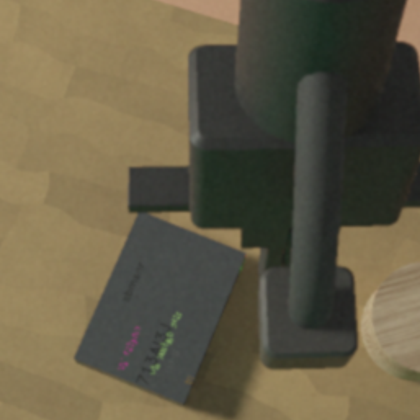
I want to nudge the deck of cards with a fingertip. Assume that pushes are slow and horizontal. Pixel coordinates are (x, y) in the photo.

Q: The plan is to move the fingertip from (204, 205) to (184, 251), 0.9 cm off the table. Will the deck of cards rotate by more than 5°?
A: No.
